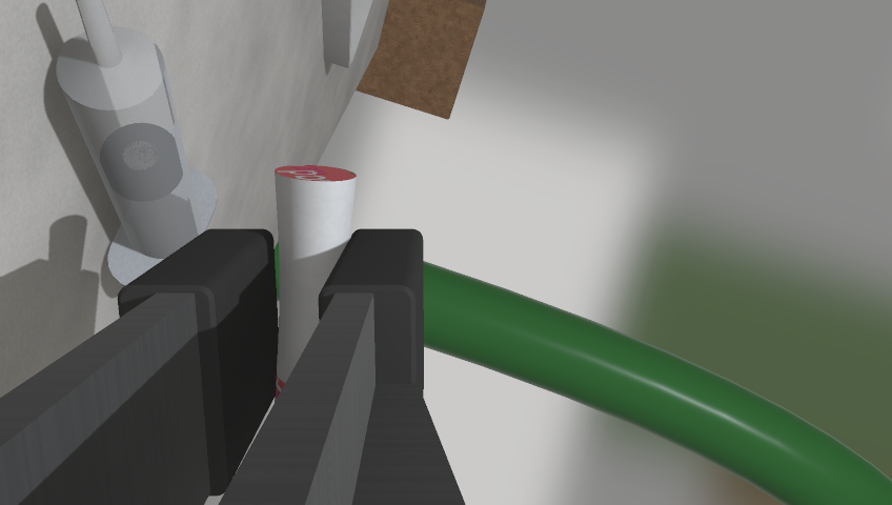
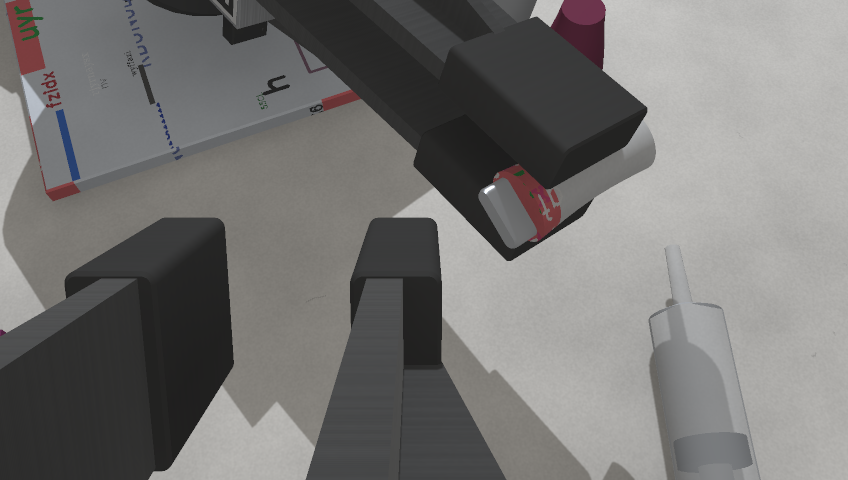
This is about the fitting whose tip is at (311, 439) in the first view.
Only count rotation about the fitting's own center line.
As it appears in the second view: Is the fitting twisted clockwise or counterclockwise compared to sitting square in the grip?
Clockwise
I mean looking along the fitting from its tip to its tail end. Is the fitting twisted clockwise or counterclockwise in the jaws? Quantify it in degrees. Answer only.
Clockwise, 25 degrees
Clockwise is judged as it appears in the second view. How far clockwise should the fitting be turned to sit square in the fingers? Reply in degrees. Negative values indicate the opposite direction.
-25
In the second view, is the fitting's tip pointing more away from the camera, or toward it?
Toward
